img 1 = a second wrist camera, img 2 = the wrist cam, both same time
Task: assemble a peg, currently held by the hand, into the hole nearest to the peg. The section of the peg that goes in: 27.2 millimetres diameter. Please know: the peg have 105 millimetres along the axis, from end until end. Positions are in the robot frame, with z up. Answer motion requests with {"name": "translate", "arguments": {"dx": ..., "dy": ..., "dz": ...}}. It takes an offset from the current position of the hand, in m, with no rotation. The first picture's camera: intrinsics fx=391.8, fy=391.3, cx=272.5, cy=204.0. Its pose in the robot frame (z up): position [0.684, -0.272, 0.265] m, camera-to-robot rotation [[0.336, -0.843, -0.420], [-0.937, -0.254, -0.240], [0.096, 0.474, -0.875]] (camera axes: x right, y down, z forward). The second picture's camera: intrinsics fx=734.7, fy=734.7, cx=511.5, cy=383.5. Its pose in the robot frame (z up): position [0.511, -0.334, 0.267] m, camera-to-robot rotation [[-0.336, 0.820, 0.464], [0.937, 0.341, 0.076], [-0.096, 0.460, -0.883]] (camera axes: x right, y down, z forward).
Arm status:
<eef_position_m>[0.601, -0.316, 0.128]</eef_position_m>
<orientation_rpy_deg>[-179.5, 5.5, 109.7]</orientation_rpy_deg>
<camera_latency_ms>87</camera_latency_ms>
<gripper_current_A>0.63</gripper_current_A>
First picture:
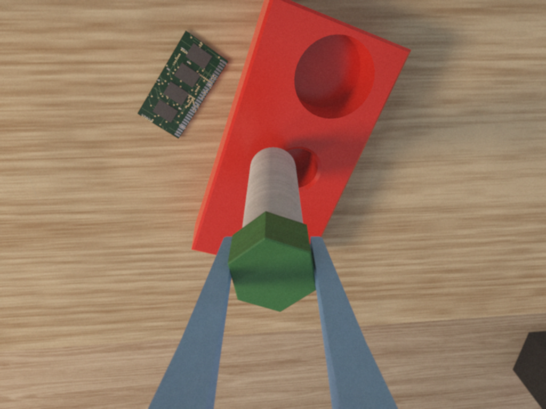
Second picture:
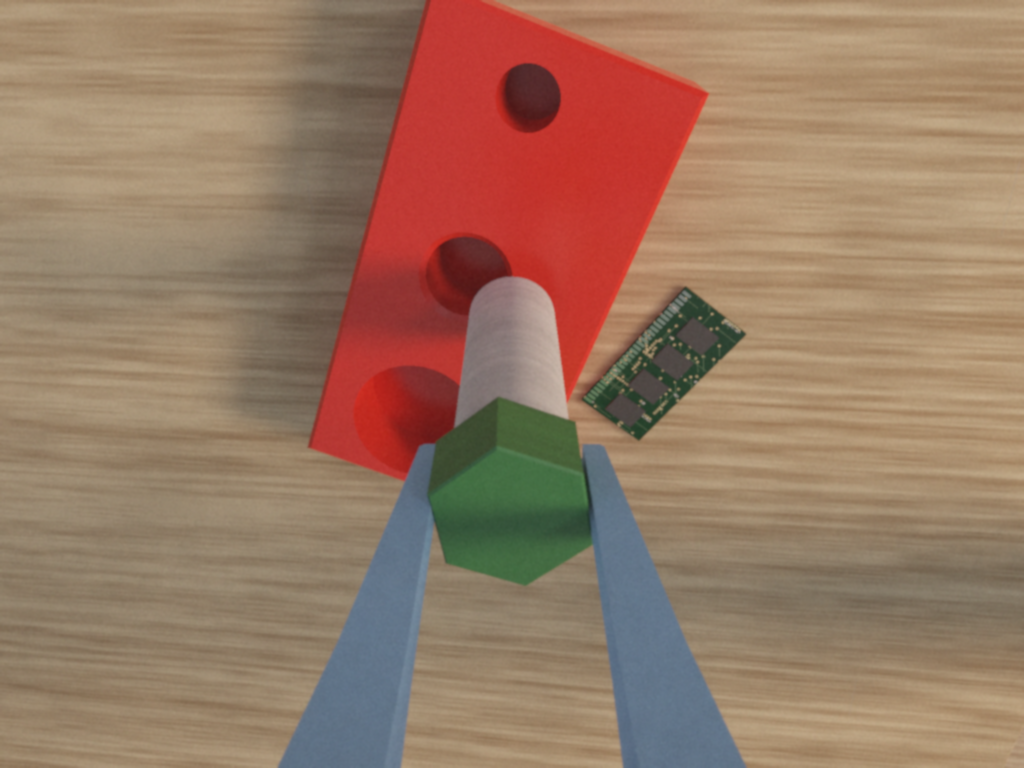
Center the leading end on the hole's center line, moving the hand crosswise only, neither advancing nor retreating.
{"name": "translate", "arguments": {"dx": -0.001, "dy": -0.018, "dz": 0.000}}

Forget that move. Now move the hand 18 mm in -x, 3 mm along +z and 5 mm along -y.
{"name": "translate", "arguments": {"dx": -0.018, "dy": -0.005, "dz": 0.003}}
